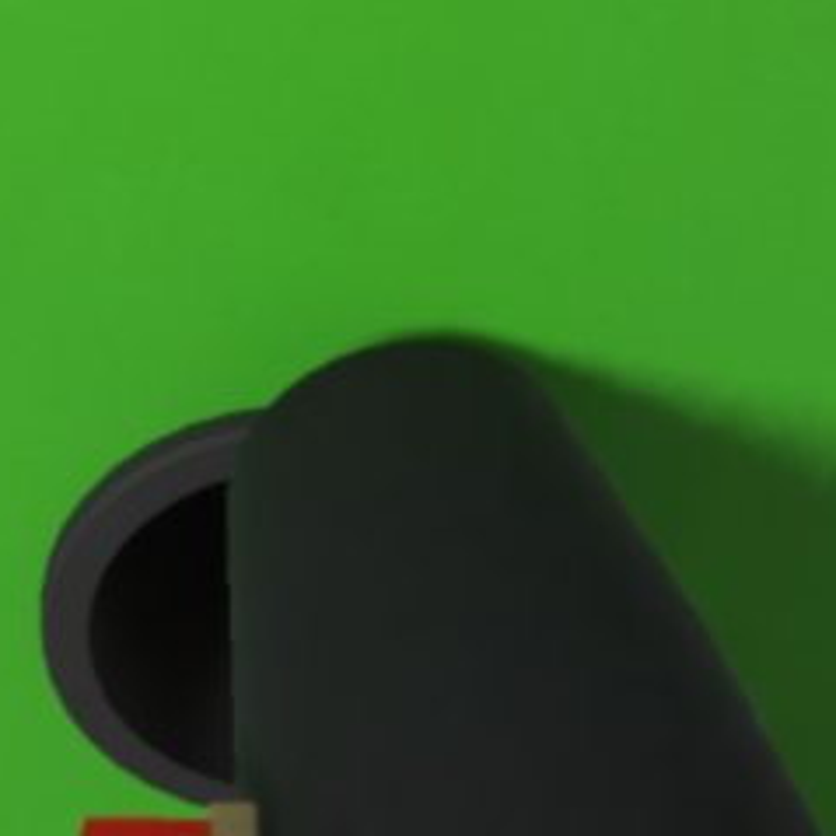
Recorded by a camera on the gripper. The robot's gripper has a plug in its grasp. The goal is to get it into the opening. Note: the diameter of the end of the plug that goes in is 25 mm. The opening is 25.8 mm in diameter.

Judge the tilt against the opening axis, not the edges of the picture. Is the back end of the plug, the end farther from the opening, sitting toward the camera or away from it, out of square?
Toward the camera
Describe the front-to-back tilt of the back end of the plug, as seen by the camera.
Leaning toward the camera
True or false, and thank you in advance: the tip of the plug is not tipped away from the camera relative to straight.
False
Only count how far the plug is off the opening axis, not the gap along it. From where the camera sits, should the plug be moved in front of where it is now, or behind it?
behind
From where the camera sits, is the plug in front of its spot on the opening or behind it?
in front
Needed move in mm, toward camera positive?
-11.0 mm
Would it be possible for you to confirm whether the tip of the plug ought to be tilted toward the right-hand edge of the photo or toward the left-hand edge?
It ought to be tilted toward the right-hand edge.
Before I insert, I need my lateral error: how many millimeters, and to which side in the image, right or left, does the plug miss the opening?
7.3 mm, right
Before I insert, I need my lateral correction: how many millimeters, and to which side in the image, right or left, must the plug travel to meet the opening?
7.3 mm, left
